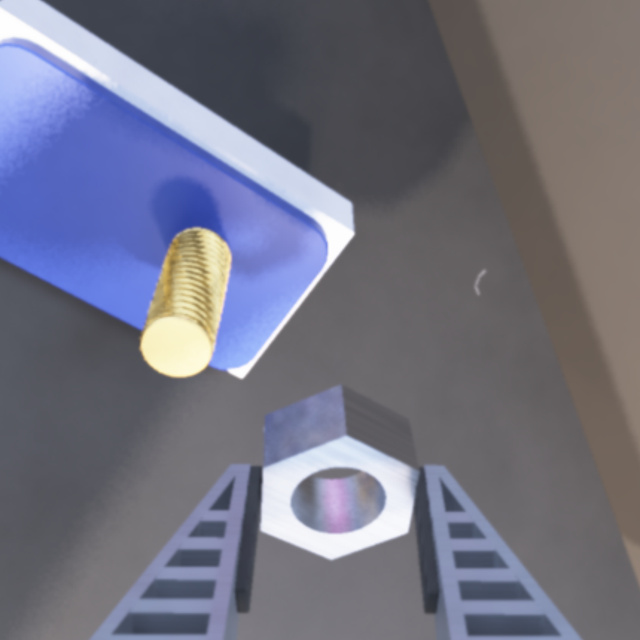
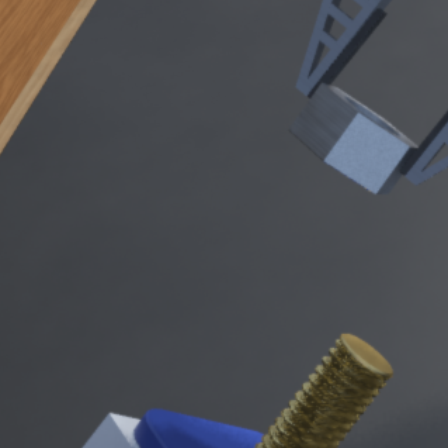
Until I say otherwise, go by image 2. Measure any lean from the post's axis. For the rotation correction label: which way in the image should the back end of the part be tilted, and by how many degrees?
Right, 2°

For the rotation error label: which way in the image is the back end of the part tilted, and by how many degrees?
Left, 2°

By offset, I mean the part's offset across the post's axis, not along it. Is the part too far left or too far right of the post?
left

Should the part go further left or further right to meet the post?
right

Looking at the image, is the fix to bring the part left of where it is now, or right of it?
The fix is to bring it right.

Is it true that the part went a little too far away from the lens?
Yes

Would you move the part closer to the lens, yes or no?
Yes
